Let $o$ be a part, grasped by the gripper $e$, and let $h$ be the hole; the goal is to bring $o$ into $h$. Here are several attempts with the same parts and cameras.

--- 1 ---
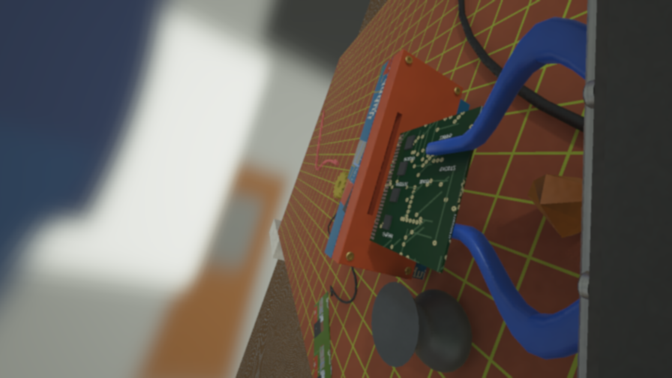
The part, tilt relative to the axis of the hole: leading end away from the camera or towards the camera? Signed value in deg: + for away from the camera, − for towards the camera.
0
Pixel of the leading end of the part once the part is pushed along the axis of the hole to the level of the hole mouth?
[378, 185]
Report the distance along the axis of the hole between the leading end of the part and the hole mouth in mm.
8.6 mm

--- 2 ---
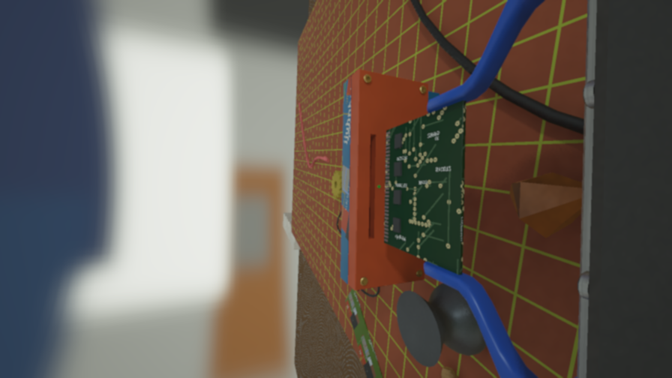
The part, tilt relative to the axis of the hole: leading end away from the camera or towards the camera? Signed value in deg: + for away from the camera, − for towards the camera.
0
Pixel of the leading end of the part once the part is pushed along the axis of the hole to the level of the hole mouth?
[372, 186]
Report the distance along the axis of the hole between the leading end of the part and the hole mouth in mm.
15.7 mm

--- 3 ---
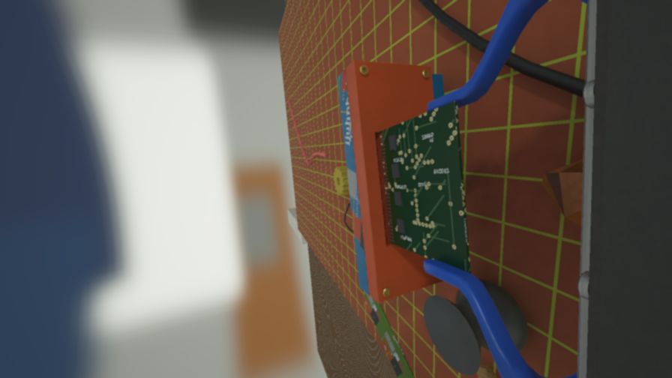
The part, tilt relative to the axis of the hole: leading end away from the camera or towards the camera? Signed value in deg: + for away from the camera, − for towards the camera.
0
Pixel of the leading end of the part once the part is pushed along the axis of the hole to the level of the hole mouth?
[384, 187]
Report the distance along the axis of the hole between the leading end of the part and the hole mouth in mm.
1.9 mm

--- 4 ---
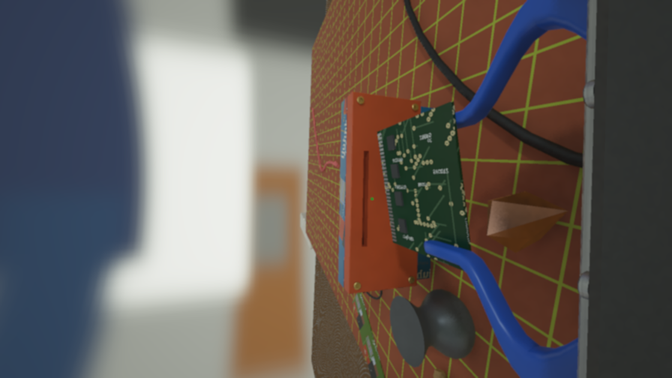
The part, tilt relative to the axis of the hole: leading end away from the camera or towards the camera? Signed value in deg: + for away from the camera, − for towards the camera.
-4
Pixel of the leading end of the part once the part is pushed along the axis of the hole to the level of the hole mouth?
[365, 187]
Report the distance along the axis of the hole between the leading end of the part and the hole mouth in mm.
28.4 mm

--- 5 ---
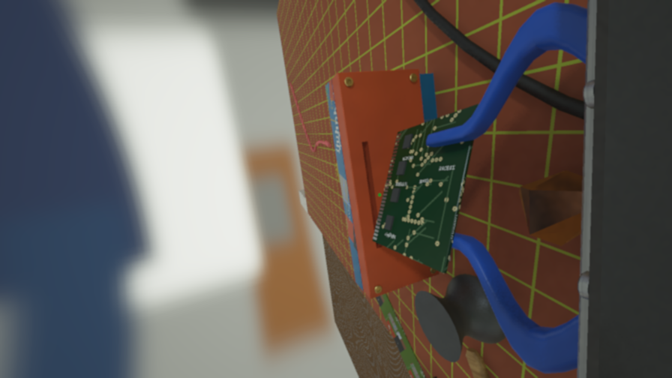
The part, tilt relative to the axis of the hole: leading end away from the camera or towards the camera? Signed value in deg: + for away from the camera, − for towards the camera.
-2
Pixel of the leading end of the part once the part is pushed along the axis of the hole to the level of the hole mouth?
[378, 184]
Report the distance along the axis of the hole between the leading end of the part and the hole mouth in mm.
9.6 mm

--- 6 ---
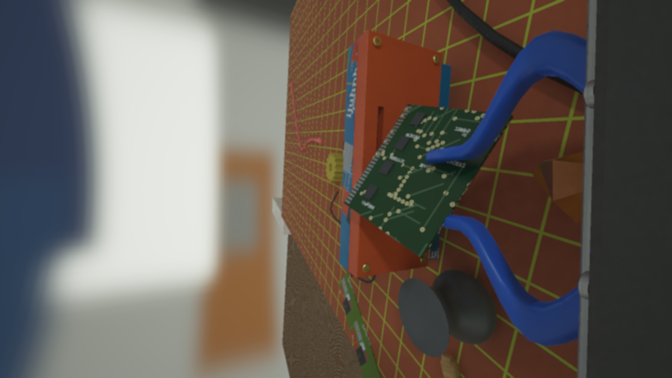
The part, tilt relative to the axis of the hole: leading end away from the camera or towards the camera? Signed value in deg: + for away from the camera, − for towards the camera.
-10
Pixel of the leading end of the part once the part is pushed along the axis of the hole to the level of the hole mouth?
[371, 154]
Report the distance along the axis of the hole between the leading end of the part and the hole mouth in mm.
4.9 mm

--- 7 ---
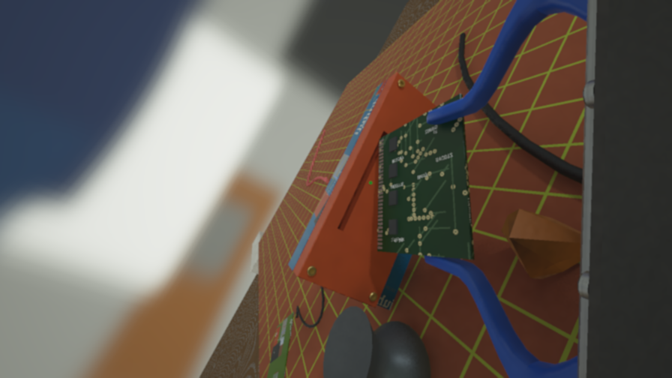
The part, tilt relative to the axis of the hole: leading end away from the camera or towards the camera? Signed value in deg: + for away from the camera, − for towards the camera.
-7
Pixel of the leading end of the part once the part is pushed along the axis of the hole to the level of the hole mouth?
[369, 192]
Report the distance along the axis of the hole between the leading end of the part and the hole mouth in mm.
10.0 mm

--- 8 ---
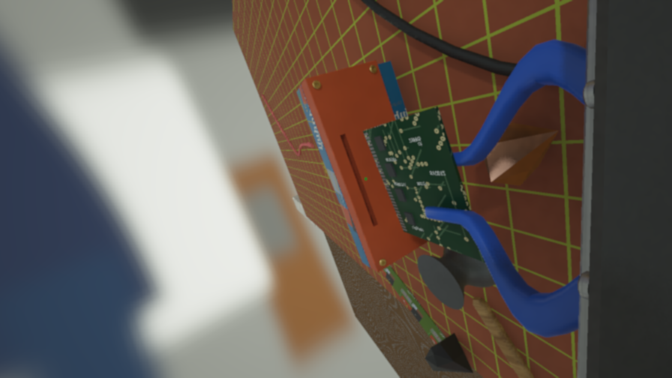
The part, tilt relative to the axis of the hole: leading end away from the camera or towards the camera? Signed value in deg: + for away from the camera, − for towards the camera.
-1
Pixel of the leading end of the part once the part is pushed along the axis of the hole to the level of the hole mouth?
[363, 183]
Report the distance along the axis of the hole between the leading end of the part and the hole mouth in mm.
26.9 mm
